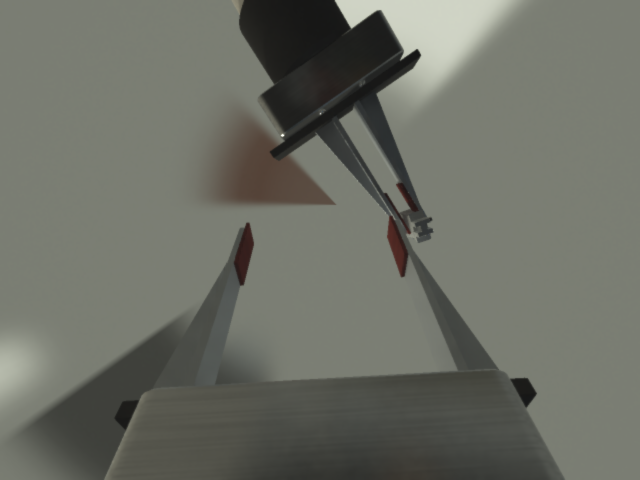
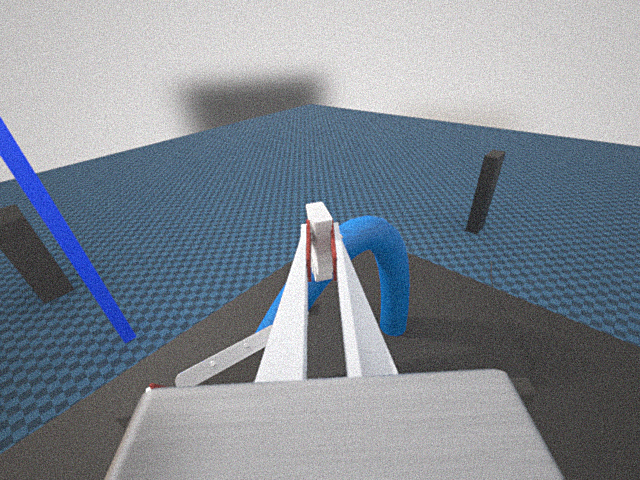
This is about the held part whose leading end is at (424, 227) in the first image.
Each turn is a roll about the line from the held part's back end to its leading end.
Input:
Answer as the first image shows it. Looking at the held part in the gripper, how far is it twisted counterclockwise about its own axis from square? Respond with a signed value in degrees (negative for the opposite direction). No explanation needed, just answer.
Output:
-13
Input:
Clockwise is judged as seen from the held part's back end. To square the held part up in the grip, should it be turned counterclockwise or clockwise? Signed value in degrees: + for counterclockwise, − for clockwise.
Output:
-13
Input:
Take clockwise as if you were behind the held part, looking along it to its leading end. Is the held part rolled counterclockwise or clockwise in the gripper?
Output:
counterclockwise
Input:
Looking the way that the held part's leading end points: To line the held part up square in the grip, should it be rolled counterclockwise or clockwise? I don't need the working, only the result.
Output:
clockwise
